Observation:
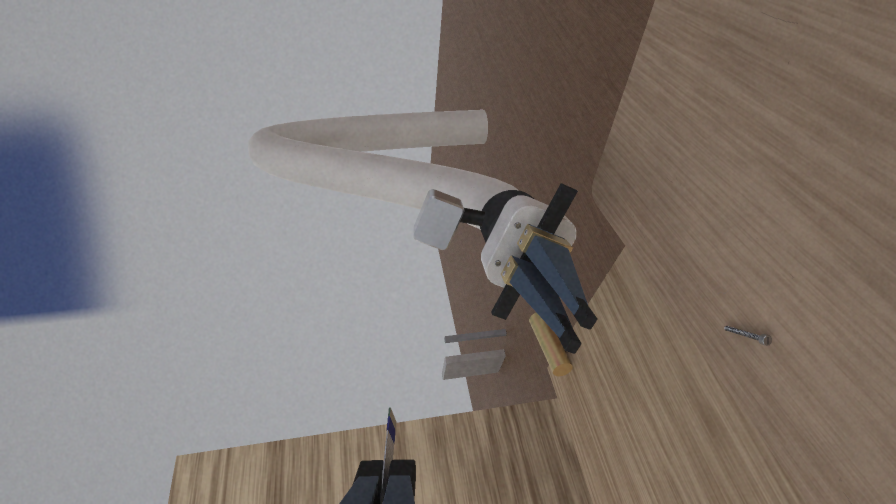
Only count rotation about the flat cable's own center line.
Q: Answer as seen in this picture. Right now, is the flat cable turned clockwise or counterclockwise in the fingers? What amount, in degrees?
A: Counterclockwise, 13 degrees
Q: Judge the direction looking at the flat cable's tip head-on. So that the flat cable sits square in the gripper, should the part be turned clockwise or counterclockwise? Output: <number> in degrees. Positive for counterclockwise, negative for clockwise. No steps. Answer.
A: +13
